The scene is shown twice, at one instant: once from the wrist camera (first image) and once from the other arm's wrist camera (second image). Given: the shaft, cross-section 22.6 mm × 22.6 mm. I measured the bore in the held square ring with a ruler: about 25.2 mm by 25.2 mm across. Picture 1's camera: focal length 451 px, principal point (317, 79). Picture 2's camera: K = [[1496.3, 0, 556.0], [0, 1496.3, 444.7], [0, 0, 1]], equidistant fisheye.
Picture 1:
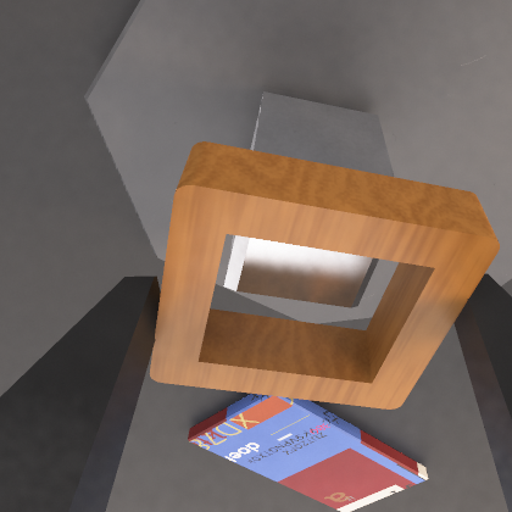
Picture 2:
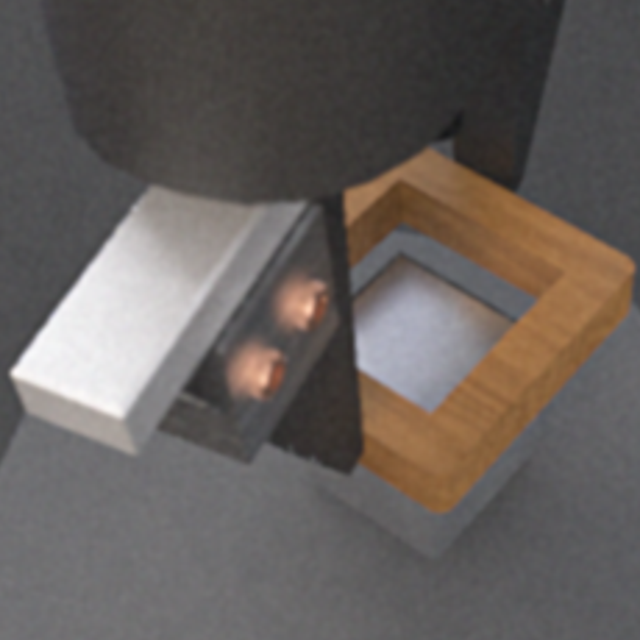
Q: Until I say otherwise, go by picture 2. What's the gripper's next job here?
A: It's lined up and straight, so guide it straight on.
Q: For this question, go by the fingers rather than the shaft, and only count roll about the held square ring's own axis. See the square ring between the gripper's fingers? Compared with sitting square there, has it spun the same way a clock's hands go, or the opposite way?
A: It has spun the same way as a clock's hands, by 14°.
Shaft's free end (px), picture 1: (308, 259)
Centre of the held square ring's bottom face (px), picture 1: (308, 266)
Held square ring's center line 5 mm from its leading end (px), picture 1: (308, 297)
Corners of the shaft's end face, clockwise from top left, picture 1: (258, 203), (387, 225), (350, 307), (236, 291)
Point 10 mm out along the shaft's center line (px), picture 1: (308, 323)
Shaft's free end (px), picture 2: (411, 338)
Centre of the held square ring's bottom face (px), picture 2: (417, 330)
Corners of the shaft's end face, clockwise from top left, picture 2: (303, 350), (401, 256), (519, 326), (423, 427)
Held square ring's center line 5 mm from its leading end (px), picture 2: (414, 304)
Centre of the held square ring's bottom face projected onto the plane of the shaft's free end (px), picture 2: (417, 340)
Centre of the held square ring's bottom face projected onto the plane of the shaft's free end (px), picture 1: (308, 256)
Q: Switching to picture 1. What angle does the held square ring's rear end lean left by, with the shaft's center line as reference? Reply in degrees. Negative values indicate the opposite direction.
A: 0
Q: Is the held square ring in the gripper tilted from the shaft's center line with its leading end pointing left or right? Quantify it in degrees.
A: 0 deg
